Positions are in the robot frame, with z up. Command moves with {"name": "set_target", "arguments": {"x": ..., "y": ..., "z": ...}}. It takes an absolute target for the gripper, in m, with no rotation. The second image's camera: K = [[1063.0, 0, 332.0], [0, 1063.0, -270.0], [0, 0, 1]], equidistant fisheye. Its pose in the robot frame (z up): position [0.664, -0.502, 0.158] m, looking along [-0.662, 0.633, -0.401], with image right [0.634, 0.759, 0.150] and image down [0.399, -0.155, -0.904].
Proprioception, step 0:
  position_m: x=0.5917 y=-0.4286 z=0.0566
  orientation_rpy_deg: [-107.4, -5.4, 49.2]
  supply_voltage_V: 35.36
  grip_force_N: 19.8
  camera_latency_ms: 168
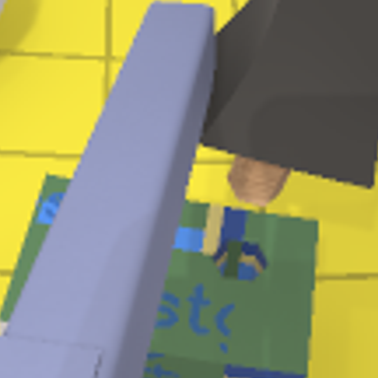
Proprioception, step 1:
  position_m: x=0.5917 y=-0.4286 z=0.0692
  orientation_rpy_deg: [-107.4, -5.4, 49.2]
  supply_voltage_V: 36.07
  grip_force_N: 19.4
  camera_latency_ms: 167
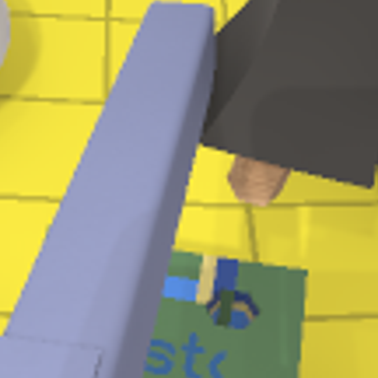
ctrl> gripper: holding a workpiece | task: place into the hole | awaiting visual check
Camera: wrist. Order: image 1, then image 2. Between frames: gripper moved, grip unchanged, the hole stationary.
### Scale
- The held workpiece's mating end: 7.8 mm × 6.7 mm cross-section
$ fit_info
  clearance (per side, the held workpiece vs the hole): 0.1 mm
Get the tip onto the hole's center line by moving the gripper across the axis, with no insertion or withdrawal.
{"name": "set_target", "arguments": {"x": 0.5953, "y": -0.4321, "z": 0.0692}}
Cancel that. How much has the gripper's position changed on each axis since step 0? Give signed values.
x=0.0000 y=0.0000 z=0.0126
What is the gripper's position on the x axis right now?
0.5917 m
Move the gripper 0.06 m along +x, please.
{"name": "set_target", "arguments": {"x": 0.6517, "y": -0.4286, "z": 0.0692}}
